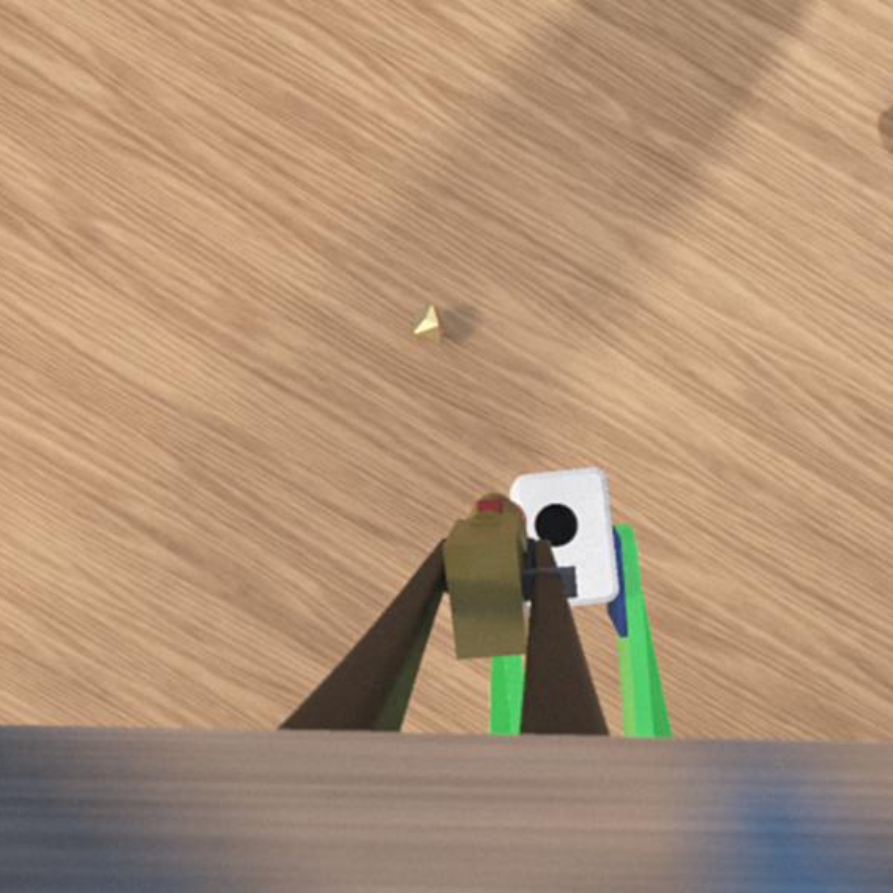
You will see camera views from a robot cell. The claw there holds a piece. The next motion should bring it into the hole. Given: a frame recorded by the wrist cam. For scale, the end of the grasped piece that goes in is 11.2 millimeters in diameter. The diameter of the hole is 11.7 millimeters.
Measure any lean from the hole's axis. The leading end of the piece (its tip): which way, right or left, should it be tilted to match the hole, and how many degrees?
Left, 5°
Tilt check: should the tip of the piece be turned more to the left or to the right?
left
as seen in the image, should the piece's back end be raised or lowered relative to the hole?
it should be raised.
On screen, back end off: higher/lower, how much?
Lower, 16°
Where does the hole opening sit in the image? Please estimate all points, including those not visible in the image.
[556, 525]
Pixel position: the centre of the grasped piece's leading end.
[502, 521]
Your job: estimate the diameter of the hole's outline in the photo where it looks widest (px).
44
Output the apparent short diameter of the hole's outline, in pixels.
44
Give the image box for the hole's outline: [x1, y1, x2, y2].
[534, 502, 578, 547]
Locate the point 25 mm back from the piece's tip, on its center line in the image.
[495, 553]
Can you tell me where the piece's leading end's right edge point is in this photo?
[526, 522]
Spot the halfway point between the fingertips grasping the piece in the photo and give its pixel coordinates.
[495, 548]
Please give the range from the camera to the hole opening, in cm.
23.6 cm
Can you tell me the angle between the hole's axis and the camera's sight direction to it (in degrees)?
5
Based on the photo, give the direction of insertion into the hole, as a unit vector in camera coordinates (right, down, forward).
[-0.06, 0.00, 1.00]
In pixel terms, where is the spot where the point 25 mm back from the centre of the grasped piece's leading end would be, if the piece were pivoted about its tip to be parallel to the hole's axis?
[506, 518]
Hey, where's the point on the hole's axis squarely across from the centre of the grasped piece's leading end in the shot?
[567, 522]
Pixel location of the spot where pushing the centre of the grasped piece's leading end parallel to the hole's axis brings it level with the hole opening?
[499, 524]
